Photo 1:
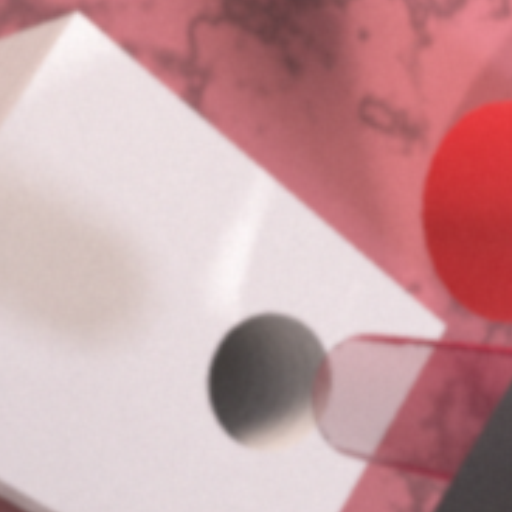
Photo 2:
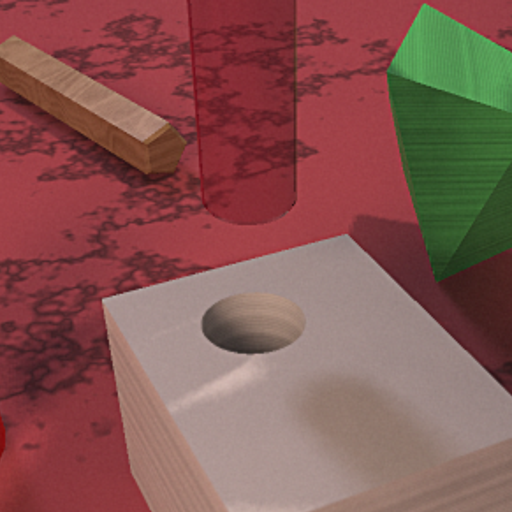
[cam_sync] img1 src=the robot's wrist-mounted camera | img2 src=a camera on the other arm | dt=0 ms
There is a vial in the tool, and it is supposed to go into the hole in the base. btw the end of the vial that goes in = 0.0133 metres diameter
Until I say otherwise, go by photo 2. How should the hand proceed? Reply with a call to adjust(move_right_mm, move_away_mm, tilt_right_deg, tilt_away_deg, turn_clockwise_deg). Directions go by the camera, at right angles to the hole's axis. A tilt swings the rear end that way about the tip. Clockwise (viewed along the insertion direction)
adjust(-0.2, 0.5, 0, 0, 0)
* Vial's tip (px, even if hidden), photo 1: [363, 396]
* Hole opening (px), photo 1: [271, 382]
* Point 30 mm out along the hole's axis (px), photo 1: [417, 407]
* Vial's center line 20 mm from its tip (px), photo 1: [478, 416]
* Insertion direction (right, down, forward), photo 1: [-0.60, -0.17, 0.78]
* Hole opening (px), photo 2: [253, 322]
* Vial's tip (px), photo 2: [249, 203]
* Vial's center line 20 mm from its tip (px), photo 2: [244, 61]
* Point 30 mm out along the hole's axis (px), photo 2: [245, 139]
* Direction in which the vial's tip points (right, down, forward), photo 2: [0.00, 0.75, 0.66]
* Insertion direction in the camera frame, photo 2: [0.01, 0.75, 0.66]
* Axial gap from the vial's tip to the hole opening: 21 mm
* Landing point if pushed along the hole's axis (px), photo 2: [254, 324]
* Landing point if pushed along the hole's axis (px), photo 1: [267, 380]
